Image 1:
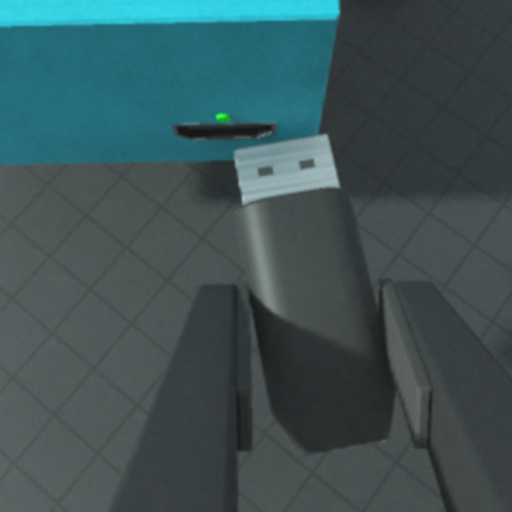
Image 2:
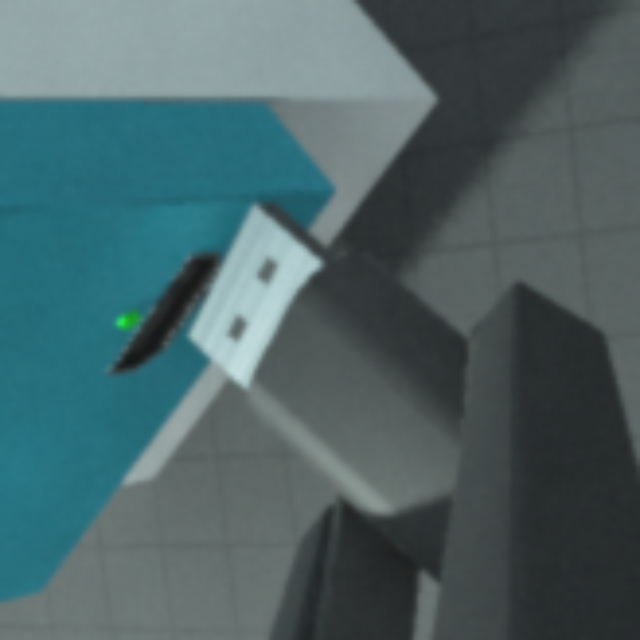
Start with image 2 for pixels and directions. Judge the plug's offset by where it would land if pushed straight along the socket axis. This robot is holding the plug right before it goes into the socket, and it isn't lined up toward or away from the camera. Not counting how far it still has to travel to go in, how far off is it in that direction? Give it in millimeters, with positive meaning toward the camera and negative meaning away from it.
+4 mm

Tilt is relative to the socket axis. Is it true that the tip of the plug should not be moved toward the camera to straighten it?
No

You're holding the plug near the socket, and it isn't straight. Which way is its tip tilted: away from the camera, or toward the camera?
away

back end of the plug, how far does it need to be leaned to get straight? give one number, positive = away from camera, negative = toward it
+4°

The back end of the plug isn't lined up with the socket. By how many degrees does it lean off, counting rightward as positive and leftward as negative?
+9°

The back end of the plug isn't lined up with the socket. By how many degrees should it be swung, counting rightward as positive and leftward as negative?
-9°

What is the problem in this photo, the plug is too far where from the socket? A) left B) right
B

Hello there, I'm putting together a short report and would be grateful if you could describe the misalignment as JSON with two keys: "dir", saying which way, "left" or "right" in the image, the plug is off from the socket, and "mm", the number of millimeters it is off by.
{"dir": "right", "mm": 7}
